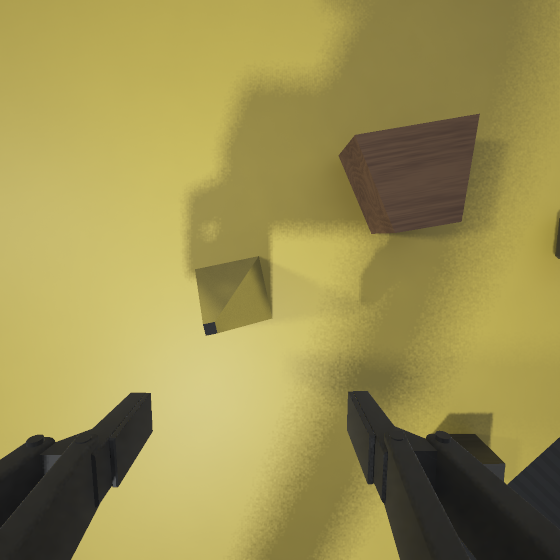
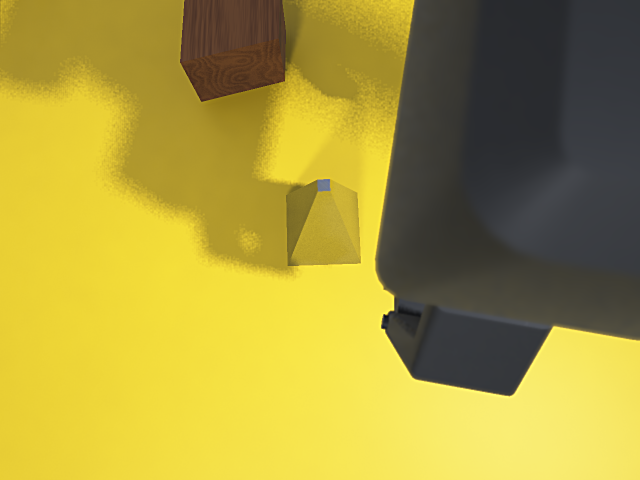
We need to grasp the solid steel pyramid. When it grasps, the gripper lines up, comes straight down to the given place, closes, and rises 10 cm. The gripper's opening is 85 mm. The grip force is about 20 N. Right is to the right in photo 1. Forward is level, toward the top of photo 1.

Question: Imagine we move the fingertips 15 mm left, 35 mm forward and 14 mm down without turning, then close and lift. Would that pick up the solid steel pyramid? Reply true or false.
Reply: true

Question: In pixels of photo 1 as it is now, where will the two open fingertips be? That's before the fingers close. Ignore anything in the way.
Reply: [126, 325] and [311, 325]

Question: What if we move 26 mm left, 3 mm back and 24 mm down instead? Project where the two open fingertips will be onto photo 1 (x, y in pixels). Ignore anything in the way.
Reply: [117, 394] and [285, 393]

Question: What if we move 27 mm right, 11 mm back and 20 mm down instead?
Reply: [222, 410] and [390, 409]

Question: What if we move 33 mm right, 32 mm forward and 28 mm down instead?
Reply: [235, 323] and [401, 323]

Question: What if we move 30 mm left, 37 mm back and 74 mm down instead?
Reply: [150, 405] and [277, 404]

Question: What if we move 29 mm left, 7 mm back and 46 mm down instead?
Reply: [131, 381] and [279, 380]

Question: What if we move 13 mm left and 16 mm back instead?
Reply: [124, 446] and [317, 444]

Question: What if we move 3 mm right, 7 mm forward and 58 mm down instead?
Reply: [191, 350] and [330, 350]

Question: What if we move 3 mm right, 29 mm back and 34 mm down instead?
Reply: [184, 428] and [338, 426]
